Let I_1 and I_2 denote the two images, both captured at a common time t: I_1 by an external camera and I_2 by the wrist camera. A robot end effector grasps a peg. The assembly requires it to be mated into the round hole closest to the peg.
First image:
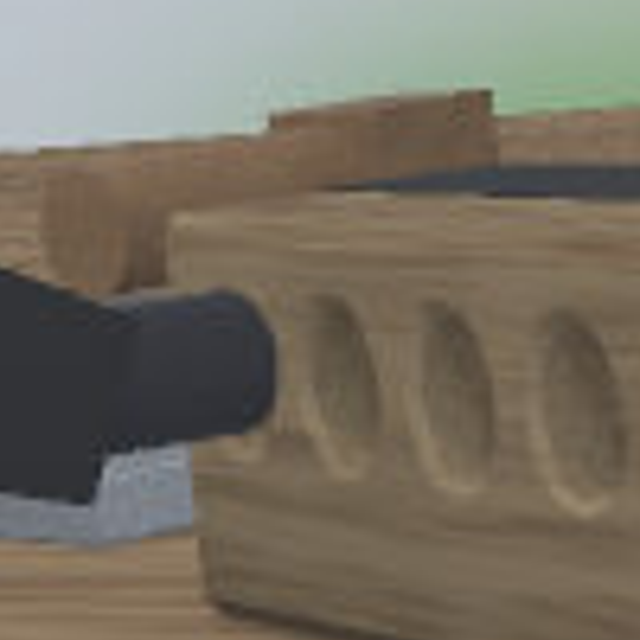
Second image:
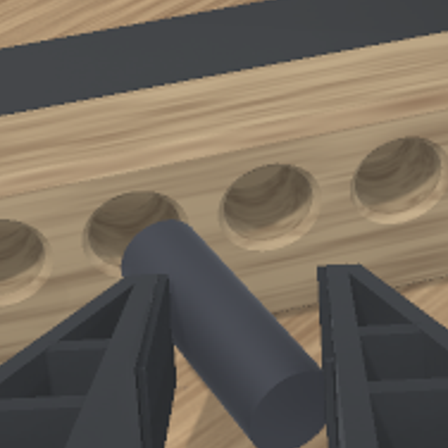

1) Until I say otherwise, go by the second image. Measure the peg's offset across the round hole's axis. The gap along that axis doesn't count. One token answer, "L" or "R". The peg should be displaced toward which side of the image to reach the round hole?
L

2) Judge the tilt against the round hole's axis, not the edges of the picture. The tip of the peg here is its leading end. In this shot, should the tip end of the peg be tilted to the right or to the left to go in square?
It should be tilted to the right.

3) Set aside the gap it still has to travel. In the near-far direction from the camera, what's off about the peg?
It's too near the camera.

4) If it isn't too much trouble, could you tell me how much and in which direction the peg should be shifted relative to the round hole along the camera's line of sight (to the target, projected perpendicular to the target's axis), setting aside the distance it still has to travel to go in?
3.3 mm away from the camera
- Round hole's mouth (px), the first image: [336, 386]
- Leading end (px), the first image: [230, 362]
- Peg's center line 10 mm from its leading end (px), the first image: [133, 377]
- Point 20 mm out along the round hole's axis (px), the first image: [108, 423]
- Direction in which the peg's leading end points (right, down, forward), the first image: [0.79, -0.11, 0.60]
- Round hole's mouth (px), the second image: [136, 235]
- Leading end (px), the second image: [160, 257]
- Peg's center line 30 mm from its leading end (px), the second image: [273, 389]
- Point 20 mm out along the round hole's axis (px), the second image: [162, 329]
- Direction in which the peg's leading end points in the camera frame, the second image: [-0.48, -0.46, 0.75]
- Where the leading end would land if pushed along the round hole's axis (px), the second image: [147, 213]
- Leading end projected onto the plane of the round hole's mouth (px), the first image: [342, 344]
